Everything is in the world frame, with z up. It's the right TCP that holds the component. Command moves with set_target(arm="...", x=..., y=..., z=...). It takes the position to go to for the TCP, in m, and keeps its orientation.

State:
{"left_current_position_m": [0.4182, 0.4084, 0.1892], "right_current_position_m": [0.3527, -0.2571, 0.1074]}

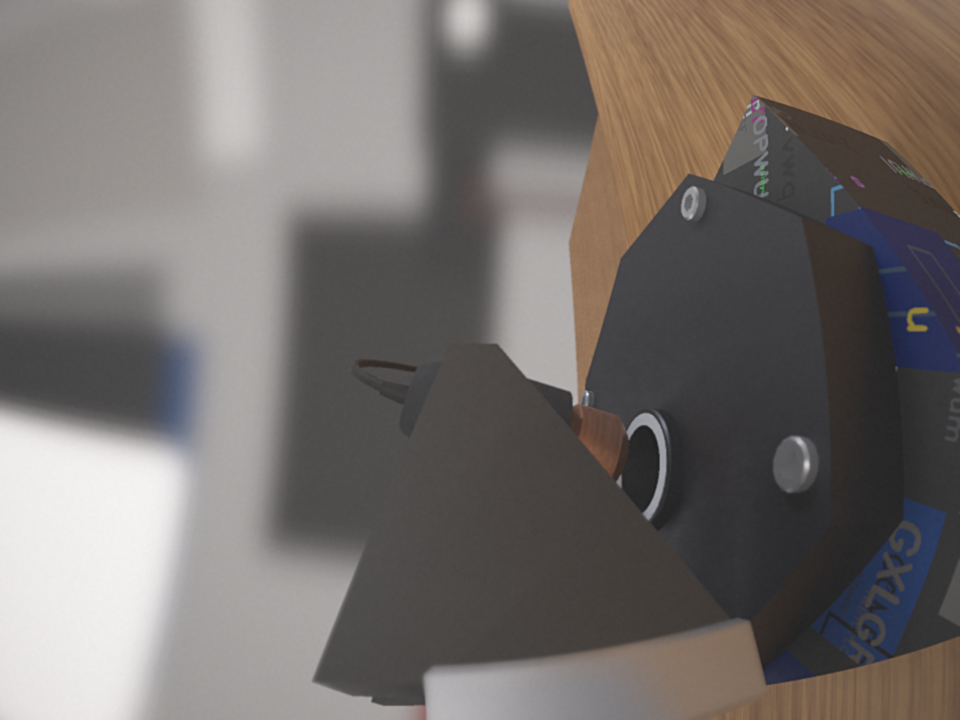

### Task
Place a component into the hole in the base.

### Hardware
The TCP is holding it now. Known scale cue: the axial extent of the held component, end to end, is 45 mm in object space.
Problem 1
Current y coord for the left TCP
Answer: 0.4084

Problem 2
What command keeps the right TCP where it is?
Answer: set_target(arm="right", x=0.3527, y=-0.2571, z=0.1074)
